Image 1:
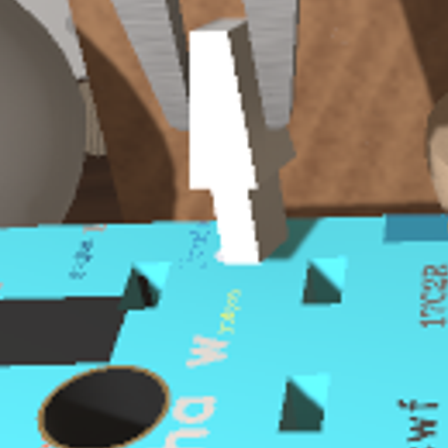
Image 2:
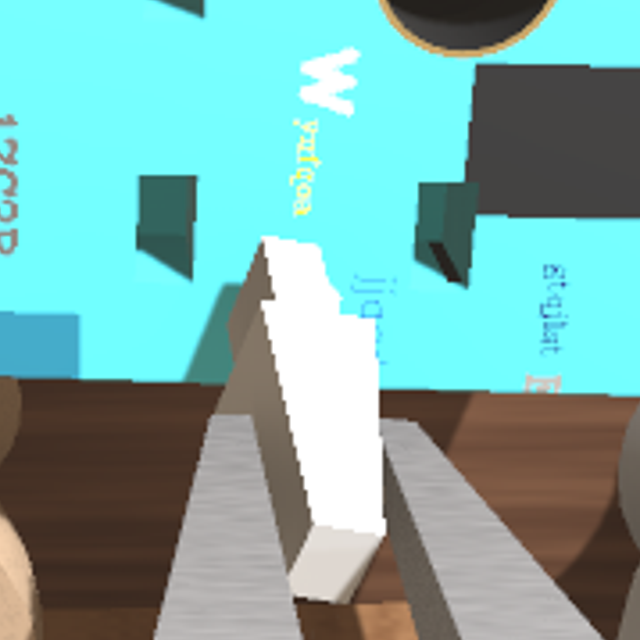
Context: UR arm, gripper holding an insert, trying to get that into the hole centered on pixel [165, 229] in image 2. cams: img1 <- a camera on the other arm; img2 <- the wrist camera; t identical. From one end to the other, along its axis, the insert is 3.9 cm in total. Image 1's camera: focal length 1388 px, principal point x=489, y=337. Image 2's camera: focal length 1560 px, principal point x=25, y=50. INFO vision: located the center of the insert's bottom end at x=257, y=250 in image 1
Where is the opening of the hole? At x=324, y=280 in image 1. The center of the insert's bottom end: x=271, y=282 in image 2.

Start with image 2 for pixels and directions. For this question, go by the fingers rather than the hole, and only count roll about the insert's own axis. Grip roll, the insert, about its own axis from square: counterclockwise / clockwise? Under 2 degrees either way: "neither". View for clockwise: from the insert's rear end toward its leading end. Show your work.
Across its leading end, its midline runs from x=245, y=278 to x=297, y=287
Square in the fingers, that would run from x=243, y=282 to x=298, y=282
So it's rolled about 13° clockwise
Final answer: Clockwise
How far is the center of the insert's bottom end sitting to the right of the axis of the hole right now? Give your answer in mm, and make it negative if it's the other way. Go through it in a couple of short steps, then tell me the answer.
Leading end at x=271, y=282, hole at x=165, y=229
Gap along the axis ≈ 3.3 mm
Pushed straight in, it lands at x=267, y=270
Its miss has a component of 92.5 px right
Scale that way ≈ 8.94 px/mm
Offset = 92.5 / 8.94 = 10.3 mm
Final answer: 10.3
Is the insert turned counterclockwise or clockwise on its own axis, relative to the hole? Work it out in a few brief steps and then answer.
Across its leading end, its midline runs from x=245, y=278 to x=297, y=287
Matched to the hole, that would run from x=243, y=282 to x=298, y=282
So it's rolled about 13° clockwise
Final answer: Clockwise
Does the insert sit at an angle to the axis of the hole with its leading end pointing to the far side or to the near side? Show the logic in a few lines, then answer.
Leading end at x=271, y=282
30 mm back along its center line: x=315, y=490
If it were straight, that would be at x=307, y=419
The difference has a component of 78.3 px to the far side
At about 9.52 px/mm, that's 78.3 / 9.52 = 8.2 mm
Its rear end leans asin(8.2 / 30) = 16° that way, so its leading end points to the near side
Final answer: Near side
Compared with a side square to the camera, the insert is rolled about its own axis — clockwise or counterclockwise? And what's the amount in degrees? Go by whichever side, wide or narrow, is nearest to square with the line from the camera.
27 degrees clockwise
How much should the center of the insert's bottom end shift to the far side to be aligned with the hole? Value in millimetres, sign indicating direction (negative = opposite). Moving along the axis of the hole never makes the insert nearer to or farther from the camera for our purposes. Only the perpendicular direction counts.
-7.0
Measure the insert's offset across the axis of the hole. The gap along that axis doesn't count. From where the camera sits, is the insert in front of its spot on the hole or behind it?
behind
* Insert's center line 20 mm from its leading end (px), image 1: x=239, y=137
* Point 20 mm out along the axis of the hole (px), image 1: x=310, y=181
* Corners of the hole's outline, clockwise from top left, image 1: x=309, y=258, x=347, y=257, x=340, y=303, x=301, y=304
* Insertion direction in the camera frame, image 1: [0.04, 0.77, 0.64]
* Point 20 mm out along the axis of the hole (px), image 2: x=175, y=307
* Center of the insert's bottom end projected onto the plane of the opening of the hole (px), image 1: x=260, y=266
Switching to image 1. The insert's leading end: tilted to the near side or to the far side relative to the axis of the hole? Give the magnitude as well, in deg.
16 degrees to the near side
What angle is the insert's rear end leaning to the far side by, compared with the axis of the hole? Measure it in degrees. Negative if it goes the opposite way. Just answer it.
16
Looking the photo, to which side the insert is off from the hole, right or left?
Left
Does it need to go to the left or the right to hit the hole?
right
